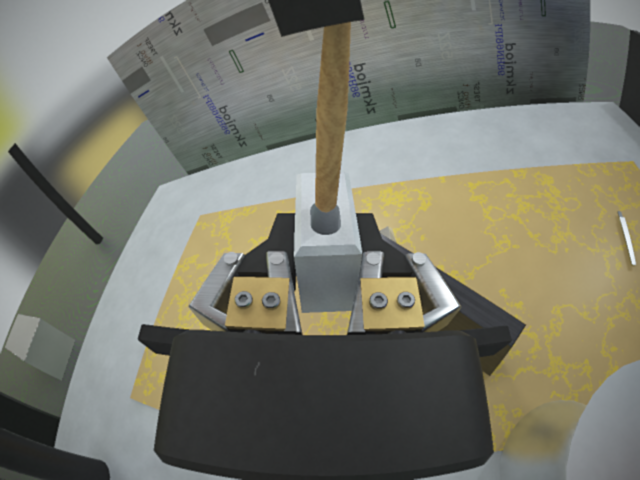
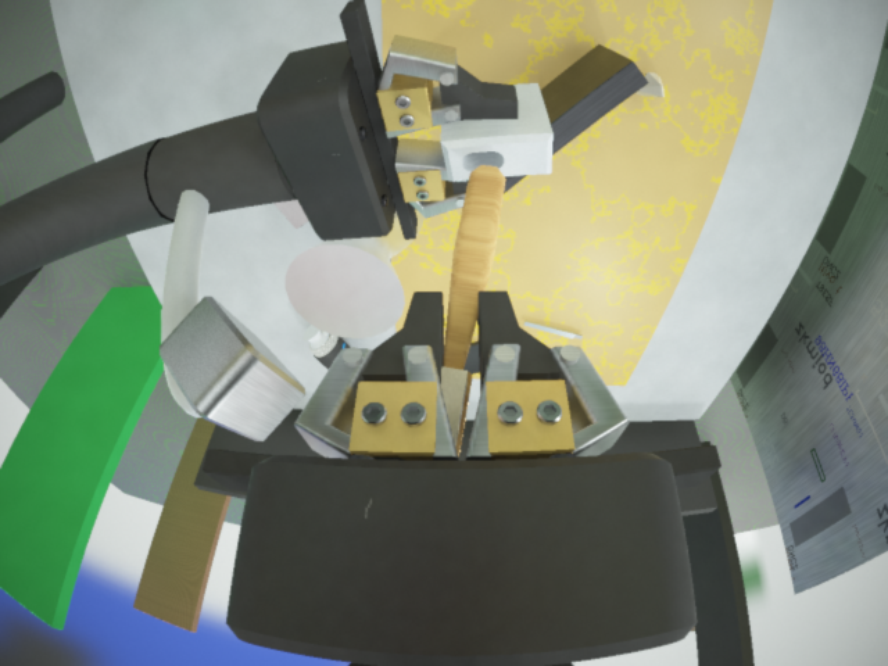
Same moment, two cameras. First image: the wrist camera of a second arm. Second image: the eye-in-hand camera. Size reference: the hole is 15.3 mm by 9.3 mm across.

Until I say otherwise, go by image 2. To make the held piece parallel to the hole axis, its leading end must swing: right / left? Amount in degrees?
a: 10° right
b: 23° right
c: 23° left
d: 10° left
d

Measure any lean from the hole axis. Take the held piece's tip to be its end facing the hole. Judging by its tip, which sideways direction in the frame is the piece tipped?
Right

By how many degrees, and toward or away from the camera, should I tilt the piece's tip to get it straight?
2 degrees, away from the camera.

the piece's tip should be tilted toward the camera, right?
no

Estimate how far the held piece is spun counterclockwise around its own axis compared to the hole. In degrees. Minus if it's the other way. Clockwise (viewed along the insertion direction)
-6

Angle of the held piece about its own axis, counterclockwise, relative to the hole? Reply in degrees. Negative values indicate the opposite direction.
-6

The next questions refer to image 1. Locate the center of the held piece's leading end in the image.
(325, 202)

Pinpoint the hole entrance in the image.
(325, 216)

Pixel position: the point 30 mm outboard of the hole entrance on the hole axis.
(325, 129)

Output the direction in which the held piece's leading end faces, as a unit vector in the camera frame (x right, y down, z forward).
[-0.03, 0.51, 0.86]

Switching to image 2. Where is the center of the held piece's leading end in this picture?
(488, 169)

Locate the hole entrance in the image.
(482, 161)

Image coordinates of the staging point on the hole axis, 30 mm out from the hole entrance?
(487, 224)

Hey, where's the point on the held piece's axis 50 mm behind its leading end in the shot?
(466, 293)

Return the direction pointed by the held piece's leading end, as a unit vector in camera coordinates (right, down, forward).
[0.18, -0.91, 0.38]

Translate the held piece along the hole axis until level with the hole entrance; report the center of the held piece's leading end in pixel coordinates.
(488, 161)

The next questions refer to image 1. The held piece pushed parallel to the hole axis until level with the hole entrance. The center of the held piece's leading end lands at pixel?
(325, 212)
